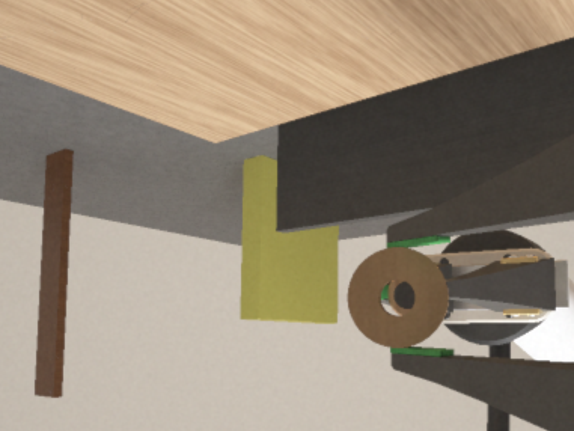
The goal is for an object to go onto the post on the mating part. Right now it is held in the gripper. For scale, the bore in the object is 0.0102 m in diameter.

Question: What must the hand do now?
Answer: It's lined up and straight, so slide it straight on.
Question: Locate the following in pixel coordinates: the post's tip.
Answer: [407, 295]
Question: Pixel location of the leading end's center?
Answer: [398, 297]
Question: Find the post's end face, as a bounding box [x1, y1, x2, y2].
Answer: [393, 281, 421, 309]
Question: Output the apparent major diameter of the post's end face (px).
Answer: 28 px
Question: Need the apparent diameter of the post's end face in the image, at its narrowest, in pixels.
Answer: 28 px
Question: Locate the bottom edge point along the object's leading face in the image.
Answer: [398, 346]
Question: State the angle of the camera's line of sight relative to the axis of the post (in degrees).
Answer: 5 degrees
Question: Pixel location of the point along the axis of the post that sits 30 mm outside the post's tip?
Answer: [398, 296]
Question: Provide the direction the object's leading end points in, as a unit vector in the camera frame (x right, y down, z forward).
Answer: [0.22, -0.01, 0.98]
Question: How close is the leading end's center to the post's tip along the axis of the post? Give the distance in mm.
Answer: Unclear when looking along the axis: probably 25 to 45 mm. A look from the side would help.
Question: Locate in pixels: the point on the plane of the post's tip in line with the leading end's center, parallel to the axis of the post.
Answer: [407, 295]
